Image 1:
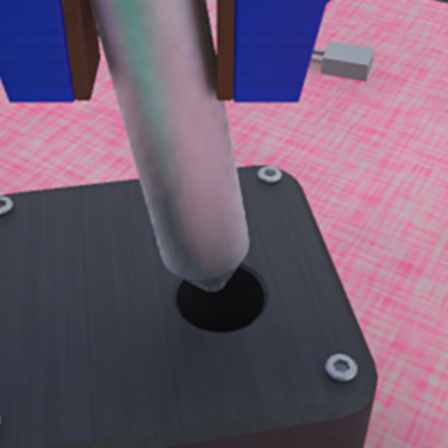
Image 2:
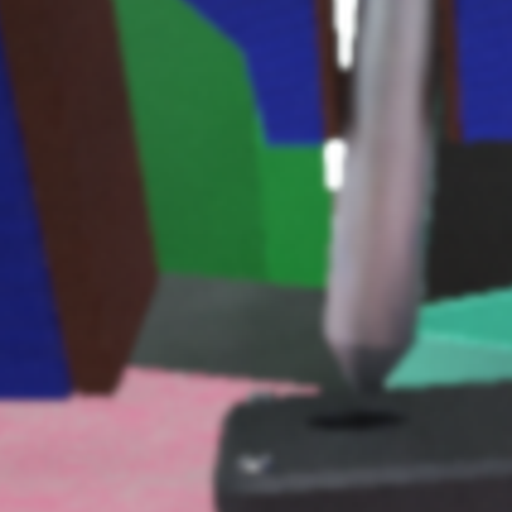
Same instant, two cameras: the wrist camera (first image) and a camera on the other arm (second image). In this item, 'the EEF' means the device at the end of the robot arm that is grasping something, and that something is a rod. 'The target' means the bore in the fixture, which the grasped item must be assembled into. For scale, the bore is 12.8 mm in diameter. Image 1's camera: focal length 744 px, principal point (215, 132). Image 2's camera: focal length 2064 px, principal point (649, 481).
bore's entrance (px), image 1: (220, 294)
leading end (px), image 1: (213, 282)
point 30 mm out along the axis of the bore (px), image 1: (221, 126)
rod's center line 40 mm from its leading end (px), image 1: (156, 33)
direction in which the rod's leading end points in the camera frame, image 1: [0.15, 0.79, 0.59]
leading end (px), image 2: (366, 389)
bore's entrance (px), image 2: (359, 418)
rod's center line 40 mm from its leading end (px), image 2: (393, 86)
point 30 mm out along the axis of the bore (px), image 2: (343, 192)
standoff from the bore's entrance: 3.7 mm
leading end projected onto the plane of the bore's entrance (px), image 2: (368, 416)
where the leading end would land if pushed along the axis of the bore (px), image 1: (213, 299)
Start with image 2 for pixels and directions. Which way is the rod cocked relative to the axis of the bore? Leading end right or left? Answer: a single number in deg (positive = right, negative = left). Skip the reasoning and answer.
-9
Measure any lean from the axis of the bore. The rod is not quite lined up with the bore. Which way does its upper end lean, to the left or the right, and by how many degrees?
To the right, 9°
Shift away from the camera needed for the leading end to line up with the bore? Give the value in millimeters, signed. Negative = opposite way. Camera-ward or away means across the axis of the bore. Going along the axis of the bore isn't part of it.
-0.8
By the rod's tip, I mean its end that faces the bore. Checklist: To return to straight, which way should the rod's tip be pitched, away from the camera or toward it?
The tip should be pitched 2° toward the camera.
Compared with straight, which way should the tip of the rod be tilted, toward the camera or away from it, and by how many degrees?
Toward the camera, 2°
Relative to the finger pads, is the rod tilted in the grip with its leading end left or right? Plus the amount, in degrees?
left, 9°
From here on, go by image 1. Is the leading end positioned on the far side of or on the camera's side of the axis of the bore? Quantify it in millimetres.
camera's side, 1.0 mm
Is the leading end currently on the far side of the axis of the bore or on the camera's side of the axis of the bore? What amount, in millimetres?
camera's side, 1.0 mm
